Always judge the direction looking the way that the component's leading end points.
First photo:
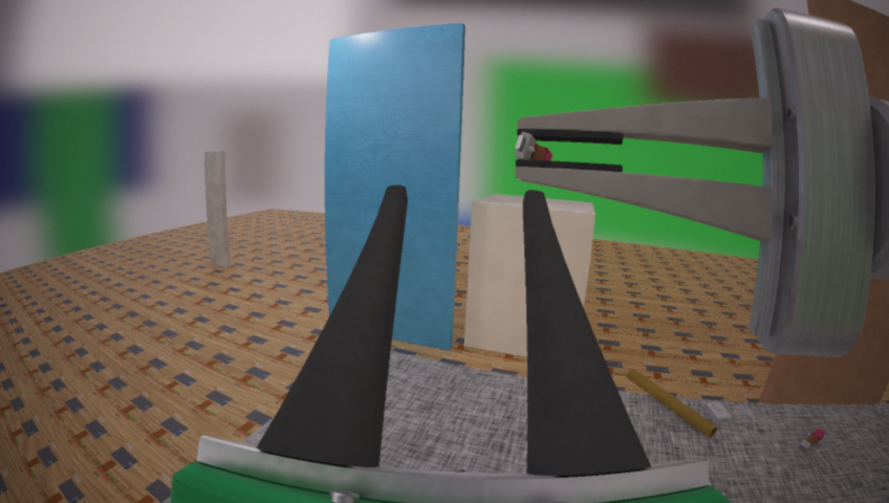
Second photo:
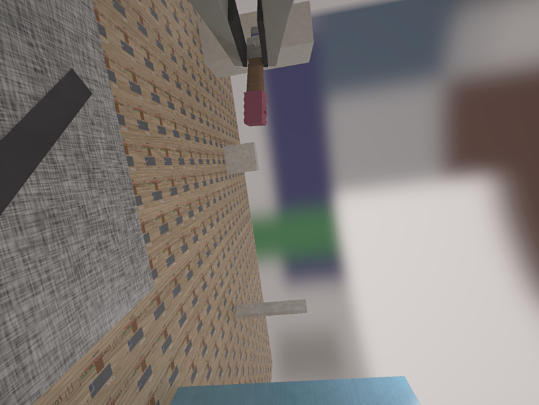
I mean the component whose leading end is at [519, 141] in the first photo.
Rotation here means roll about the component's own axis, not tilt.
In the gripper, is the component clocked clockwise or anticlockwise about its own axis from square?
Anticlockwise
